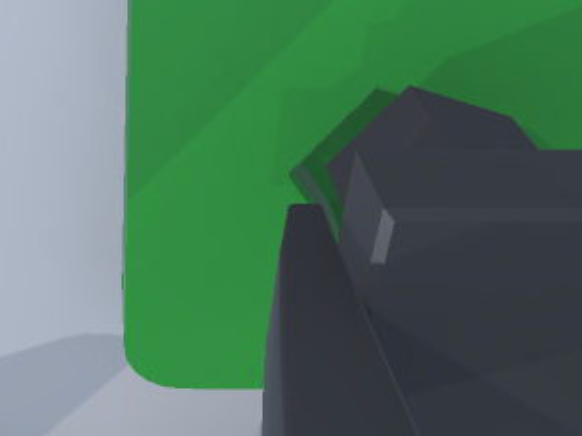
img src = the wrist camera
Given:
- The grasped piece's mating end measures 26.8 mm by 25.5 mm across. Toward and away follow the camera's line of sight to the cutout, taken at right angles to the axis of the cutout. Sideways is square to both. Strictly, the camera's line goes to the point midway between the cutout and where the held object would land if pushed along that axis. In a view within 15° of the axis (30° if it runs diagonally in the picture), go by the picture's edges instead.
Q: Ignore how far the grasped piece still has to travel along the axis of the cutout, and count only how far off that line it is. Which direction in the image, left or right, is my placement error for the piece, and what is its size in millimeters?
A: Right, 4.2 mm
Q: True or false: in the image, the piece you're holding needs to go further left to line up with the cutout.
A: True
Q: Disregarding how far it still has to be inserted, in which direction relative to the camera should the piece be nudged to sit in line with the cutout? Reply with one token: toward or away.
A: away
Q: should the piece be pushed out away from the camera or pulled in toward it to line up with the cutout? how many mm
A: pushed out away from the camera, 1.6 mm
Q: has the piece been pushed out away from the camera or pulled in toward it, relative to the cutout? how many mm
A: pulled in toward the camera, 1.6 mm
